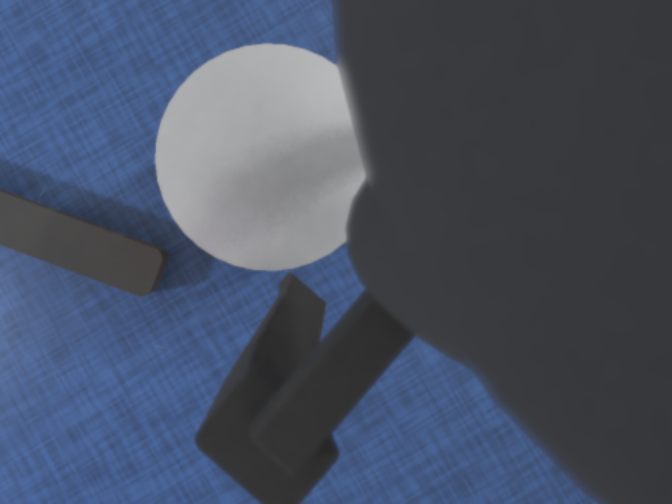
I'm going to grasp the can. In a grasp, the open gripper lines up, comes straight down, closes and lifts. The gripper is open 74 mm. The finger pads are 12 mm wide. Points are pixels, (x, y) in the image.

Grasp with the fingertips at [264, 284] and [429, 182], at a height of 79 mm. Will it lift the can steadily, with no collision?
No
